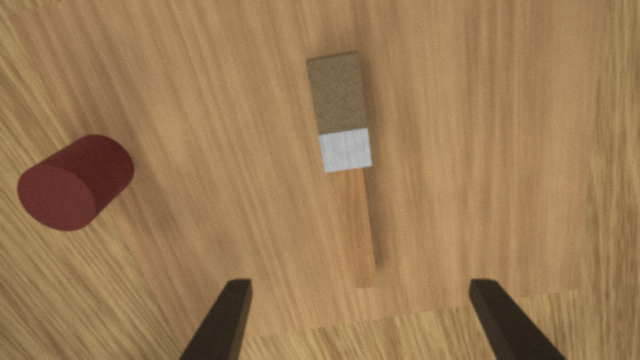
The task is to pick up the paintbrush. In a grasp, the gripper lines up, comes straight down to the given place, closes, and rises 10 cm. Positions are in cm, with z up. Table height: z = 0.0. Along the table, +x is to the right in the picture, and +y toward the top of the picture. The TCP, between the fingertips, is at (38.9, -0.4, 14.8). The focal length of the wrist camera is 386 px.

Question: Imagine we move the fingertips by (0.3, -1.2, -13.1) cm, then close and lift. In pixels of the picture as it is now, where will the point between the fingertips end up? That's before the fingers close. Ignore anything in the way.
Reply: (347, 157)

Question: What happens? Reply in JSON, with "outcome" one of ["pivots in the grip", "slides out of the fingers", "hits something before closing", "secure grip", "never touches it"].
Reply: {"outcome": "never touches it"}
